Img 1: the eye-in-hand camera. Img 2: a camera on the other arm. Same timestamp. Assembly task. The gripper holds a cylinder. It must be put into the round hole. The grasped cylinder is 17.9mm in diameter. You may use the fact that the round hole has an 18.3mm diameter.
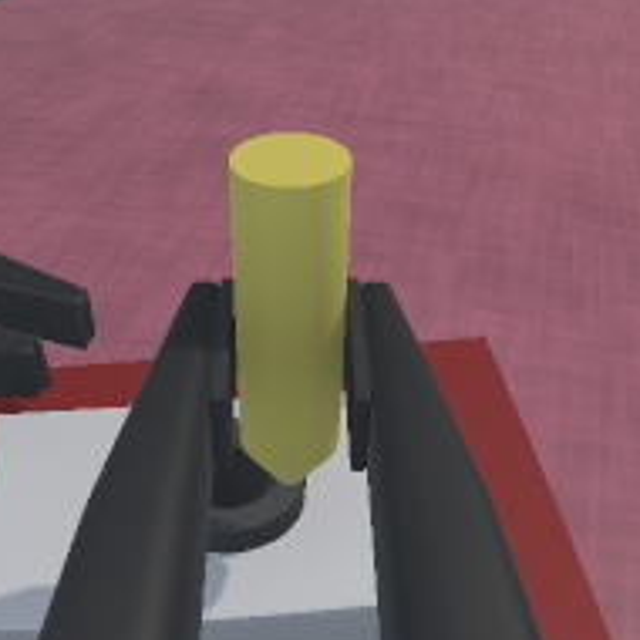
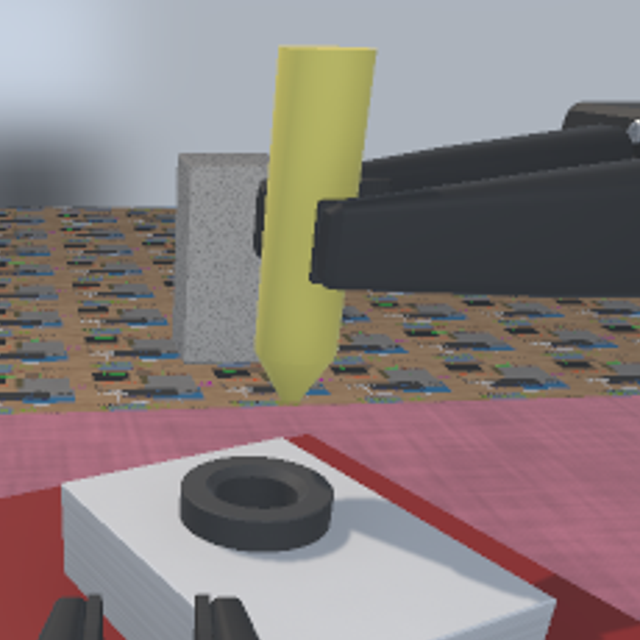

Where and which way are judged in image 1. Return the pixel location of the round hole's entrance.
[227, 470]
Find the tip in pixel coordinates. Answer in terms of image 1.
[290, 476]
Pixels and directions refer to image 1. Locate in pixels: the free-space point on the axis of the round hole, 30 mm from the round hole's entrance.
[219, 359]
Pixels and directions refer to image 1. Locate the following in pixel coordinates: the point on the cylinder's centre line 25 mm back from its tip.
[290, 375]
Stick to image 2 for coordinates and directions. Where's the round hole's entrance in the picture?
[257, 485]
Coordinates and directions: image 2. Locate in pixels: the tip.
[290, 399]
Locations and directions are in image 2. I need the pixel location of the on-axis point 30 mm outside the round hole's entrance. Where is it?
[269, 346]
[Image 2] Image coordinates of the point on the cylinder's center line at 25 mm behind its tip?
[302, 282]
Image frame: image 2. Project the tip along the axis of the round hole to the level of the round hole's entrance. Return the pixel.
[284, 453]
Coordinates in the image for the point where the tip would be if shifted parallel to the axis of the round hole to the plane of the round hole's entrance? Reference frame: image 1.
[290, 521]
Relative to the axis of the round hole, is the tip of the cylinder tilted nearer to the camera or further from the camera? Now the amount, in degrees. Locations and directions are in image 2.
0 deg
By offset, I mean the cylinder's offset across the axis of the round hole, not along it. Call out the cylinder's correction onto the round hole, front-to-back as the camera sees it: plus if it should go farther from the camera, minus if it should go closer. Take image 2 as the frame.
-19 mm
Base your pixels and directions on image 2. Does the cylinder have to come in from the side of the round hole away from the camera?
Yes
